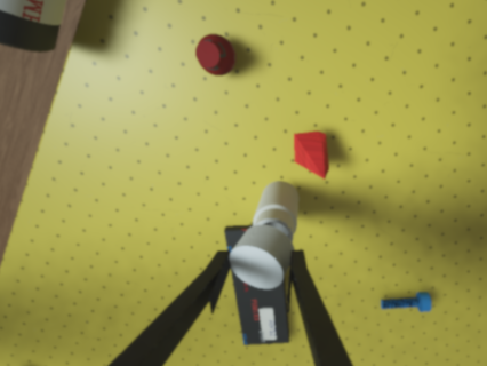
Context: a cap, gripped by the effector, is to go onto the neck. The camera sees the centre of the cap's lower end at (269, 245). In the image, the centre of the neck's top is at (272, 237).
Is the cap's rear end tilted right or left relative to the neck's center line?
Left
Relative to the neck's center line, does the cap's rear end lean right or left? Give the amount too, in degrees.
14° left
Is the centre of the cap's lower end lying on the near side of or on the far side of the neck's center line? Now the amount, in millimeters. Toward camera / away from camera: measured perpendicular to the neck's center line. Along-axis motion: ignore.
3.8 mm to the near side
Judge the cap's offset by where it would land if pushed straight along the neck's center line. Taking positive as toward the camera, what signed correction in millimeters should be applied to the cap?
-3.8 mm
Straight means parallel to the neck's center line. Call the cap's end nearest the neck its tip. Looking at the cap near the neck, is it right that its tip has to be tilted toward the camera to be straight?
No
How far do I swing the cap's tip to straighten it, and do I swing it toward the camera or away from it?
15°, away from the camera
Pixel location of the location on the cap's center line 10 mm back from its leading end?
(262, 257)
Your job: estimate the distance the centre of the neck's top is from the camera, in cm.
21.1 cm
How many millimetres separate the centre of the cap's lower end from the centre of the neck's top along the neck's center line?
17.8 mm
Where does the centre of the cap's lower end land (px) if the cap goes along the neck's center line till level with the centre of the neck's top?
(272, 231)
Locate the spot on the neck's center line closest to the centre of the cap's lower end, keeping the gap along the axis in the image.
(269, 251)
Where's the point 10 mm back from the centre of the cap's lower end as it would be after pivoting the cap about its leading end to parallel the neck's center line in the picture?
(267, 254)
